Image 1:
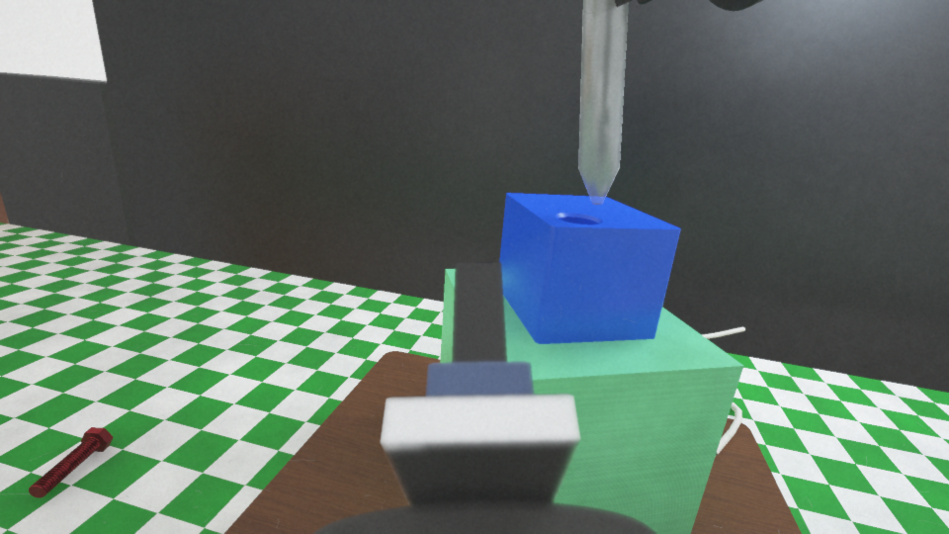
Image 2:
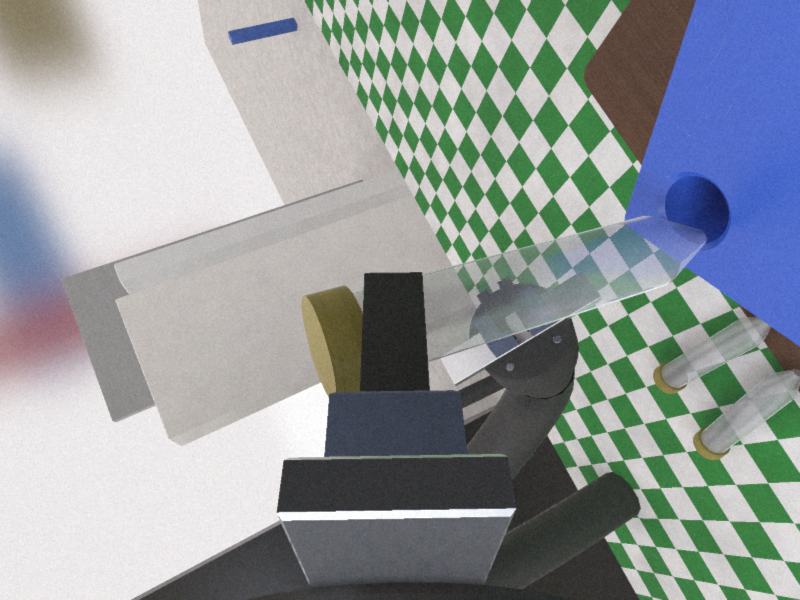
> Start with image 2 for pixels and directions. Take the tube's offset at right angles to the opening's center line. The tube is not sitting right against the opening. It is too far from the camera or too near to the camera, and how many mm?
Too near to the camera, by 5.6 mm.
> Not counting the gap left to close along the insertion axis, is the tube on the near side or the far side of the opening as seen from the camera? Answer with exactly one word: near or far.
near
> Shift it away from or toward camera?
Away
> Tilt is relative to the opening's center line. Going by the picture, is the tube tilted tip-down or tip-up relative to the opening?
tip-down
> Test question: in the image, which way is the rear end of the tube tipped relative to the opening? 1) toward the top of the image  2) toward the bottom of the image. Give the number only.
1
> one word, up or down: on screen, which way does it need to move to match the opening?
up
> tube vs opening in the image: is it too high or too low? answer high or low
low
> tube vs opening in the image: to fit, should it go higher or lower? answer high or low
high
